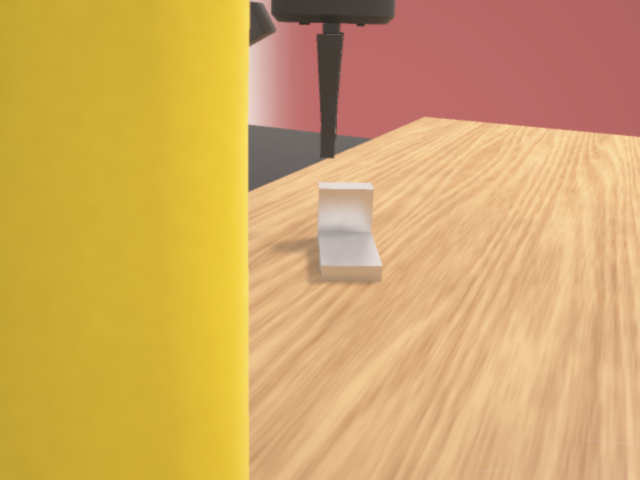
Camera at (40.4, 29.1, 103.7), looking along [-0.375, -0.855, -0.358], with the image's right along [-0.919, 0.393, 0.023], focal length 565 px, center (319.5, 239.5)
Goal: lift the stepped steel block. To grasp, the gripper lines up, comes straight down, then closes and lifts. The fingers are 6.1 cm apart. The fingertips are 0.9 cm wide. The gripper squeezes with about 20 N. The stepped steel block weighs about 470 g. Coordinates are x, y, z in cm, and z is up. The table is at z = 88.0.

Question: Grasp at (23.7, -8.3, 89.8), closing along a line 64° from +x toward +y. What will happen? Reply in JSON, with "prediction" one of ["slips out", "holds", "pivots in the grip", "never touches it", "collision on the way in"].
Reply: {"prediction": "holds"}
